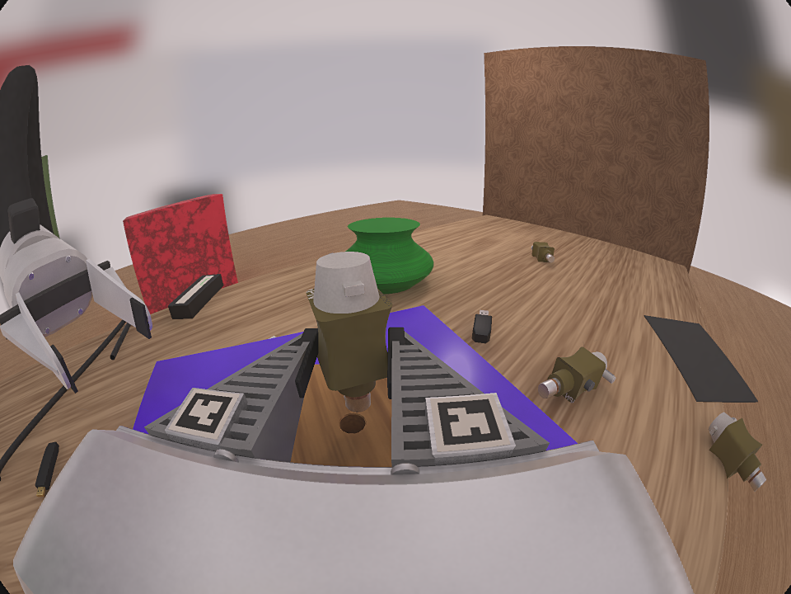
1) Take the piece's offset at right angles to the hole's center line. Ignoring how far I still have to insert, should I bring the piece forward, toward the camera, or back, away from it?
I should bring it forward.
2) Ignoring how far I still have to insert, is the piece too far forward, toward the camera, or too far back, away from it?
It's too far back.
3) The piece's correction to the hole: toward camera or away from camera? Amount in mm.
Toward camera, 1.0 mm.
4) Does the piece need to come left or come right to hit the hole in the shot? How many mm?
Left, 3.7 mm
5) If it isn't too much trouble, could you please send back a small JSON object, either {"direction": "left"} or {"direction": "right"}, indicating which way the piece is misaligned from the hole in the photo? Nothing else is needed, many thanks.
{"direction": "right"}
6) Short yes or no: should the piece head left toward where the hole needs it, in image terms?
Yes
